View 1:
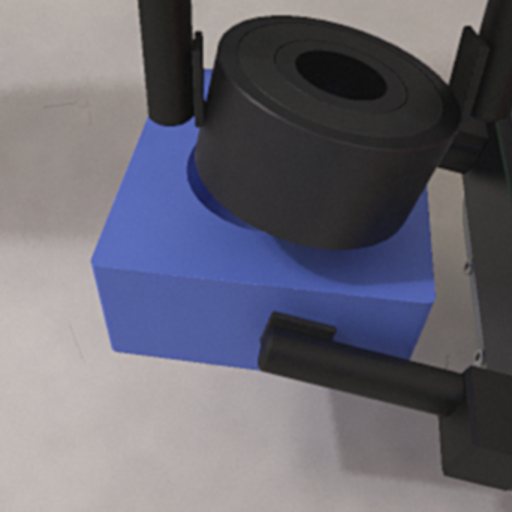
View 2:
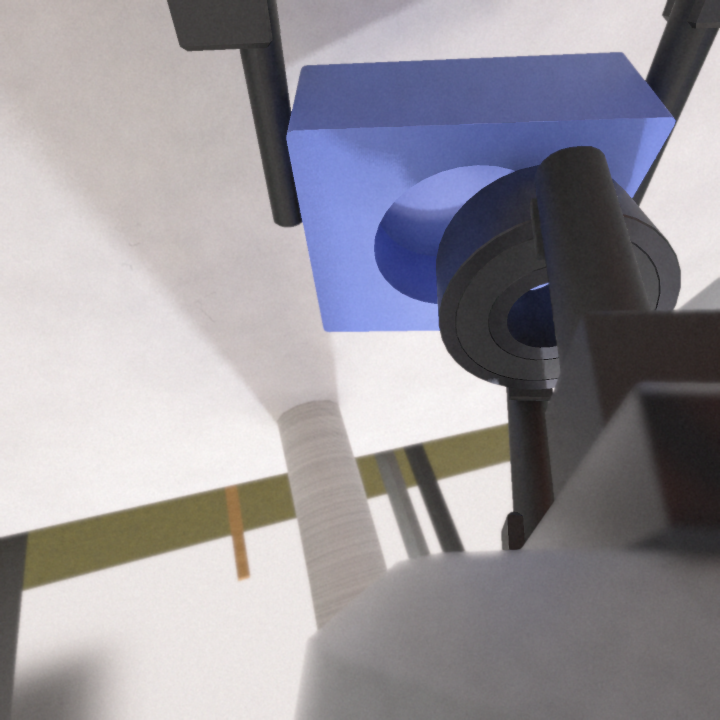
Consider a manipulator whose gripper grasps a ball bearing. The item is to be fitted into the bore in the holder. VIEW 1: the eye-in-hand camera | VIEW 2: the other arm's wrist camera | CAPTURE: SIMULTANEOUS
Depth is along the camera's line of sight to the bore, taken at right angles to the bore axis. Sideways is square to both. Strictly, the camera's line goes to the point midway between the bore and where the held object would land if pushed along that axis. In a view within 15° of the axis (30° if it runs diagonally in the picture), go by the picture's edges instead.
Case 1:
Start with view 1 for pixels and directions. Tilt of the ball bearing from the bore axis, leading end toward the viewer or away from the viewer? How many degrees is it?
toward, 4°
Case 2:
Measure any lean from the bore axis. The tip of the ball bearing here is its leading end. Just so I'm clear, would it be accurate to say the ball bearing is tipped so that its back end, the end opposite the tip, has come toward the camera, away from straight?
No
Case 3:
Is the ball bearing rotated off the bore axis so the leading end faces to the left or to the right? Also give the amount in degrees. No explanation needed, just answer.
left, 12°
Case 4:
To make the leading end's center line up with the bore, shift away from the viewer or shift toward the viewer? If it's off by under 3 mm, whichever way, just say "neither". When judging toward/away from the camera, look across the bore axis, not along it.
away
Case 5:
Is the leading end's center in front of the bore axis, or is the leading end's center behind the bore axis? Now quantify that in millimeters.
in front, 15 mm
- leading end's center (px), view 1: (303, 173)
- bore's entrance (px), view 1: (285, 167)
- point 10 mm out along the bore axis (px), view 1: (288, 130)
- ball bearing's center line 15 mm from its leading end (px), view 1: (328, 109)
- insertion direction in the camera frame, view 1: [0.03, 0.62, 0.78]
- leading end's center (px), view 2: (531, 261)
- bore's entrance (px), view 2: (460, 247)
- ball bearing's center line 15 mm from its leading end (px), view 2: (543, 297)
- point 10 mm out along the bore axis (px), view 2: (465, 273)
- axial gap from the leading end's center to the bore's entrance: 10 mm
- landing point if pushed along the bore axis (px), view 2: (522, 233)
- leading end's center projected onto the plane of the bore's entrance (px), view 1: (298, 211)
